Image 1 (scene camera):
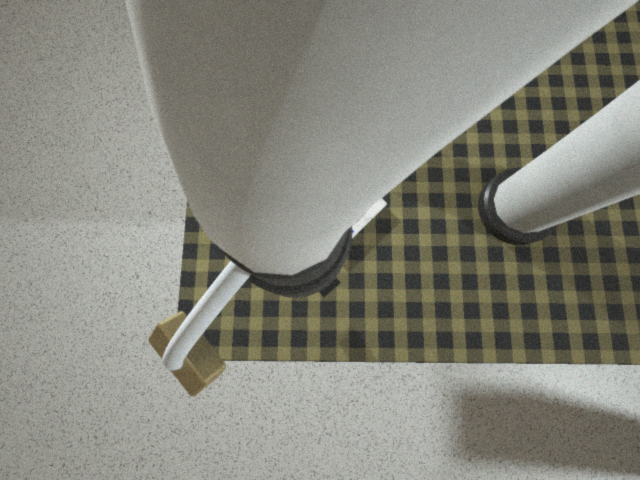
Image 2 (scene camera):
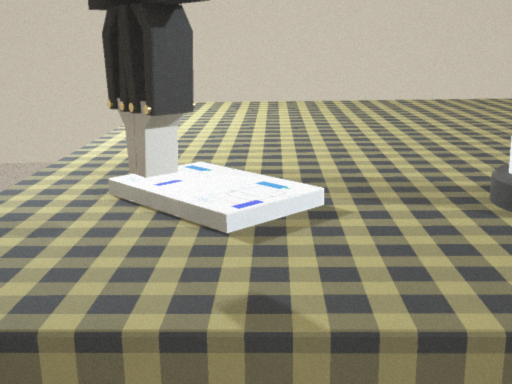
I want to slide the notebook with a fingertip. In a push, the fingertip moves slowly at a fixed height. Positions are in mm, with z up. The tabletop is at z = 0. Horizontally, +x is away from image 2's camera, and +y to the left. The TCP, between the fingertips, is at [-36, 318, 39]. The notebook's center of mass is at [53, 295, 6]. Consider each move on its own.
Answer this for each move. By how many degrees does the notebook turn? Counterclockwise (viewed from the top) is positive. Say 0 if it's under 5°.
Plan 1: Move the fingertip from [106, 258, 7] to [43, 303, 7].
0
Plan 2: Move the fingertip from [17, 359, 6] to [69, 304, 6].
-20
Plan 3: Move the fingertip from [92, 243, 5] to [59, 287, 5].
0
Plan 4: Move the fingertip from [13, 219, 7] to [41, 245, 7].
7
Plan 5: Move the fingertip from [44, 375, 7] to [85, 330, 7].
-27
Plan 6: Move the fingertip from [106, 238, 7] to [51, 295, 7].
0
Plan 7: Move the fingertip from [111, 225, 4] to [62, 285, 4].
0
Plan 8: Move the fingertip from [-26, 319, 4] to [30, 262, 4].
34
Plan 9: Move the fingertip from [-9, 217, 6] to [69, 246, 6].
27
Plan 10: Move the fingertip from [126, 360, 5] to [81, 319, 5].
0
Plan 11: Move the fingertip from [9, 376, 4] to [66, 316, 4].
-20
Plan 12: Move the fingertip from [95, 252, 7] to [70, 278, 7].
0
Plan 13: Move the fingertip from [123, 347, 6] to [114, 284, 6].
-27
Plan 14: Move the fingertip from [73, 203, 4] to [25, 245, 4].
-20
